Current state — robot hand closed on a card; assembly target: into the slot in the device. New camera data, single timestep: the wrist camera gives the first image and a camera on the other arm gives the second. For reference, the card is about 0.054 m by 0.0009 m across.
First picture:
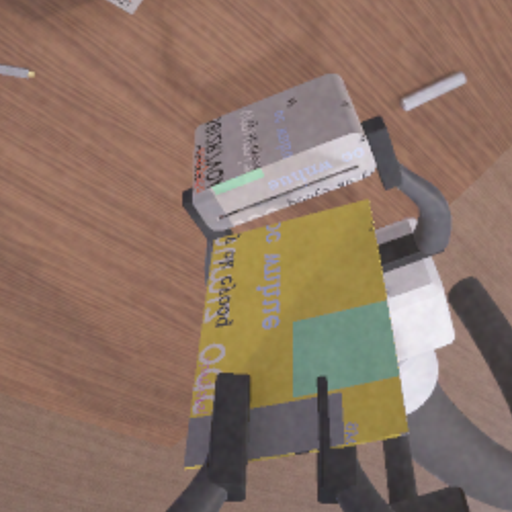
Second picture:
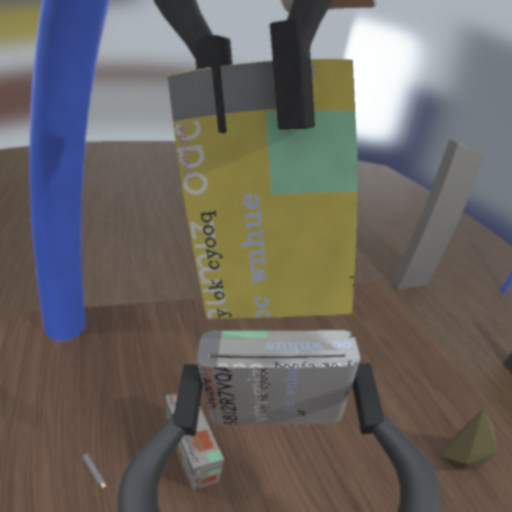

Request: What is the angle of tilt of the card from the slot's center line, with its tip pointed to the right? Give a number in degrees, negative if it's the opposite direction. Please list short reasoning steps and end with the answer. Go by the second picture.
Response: Tip at [278, 316]
50 mm back along its center line: [268, 179]
If it were straight, that would be at [281, 183]
The difference has a component of 13.9 px to the left
At about 3.39 px/mm, that's 13.9 / 3.39 = 4.1 mm
Its tail end leans asin(4.1 / 50) = 5° that way, so its tip points to the right
So: +5
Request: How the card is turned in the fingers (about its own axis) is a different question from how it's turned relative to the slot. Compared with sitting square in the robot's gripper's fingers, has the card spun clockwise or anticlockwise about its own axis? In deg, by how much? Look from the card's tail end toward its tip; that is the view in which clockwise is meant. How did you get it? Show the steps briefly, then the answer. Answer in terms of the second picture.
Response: Across its tip, its midline runs from [210, 318] to [347, 313]
Square in the fingers, that would run from [219, 304] to [346, 329]
So it's rolled about 21° anticlockwise
So: anticlockwise, 21°
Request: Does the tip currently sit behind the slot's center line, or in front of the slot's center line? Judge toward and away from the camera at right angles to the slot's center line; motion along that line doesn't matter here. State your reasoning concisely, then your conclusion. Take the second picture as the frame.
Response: The second picture: tip at [278, 316], slot at [277, 356]
The first picture: tip at [289, 220], slot at [287, 193]
Let g be the gap along the axis, d the offset away from the second picture's camera, and s the offset to the right in the second picture
s ≈ -0.1 mm
In the second picture it looks 14.7 mm out along the axis: 0.67 g + 0.75 d = 14.7
In the first picture it looks 9.0 mm out along the axis: 0.64 g - 0.76 d - 0.14 s = 9.0
Solving: g = 18.1 mm, d = 3.4 mm
So: behind
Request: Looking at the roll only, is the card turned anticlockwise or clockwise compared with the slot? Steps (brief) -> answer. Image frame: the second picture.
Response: Across its tip, its midline runs from [210, 318] to [347, 313]
Matched to the slot, that would run from [210, 320] to [347, 311]
So it's rolled about 3° clockwise
So: clockwise
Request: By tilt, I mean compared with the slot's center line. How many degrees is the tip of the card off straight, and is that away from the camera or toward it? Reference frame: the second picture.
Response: 6°, toward the camera
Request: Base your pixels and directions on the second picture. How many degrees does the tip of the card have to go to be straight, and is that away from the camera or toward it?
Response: 6°, away from the camera
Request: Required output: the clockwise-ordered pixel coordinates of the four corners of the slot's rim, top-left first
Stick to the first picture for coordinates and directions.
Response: [220, 217], [355, 166], [356, 169], [221, 219]
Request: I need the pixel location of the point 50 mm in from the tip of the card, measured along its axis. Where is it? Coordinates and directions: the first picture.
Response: [290, 336]
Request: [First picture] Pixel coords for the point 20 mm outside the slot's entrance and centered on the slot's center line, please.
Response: [293, 231]
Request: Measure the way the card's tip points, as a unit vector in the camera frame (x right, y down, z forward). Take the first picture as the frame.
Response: [0.02, -0.62, 0.78]
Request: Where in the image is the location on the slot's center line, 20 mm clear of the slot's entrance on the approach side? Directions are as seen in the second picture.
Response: [278, 318]
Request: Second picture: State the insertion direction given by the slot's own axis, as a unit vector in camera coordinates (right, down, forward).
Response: [0.00, 0.82, 0.57]
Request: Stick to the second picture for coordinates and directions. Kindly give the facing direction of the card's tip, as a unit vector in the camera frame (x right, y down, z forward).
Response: [0.08, 0.87, 0.48]
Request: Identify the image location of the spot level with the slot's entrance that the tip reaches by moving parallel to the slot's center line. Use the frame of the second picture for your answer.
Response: [277, 350]
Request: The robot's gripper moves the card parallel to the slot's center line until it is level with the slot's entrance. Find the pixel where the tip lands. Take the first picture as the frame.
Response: [283, 186]
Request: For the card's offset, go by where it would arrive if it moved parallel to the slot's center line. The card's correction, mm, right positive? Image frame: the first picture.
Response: 0.7 mm
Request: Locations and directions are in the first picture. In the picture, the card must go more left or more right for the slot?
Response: More right
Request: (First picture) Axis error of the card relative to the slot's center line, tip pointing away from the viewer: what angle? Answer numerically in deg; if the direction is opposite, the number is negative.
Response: +5
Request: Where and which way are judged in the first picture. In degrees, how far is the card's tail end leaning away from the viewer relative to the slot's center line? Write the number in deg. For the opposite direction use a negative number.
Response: -5
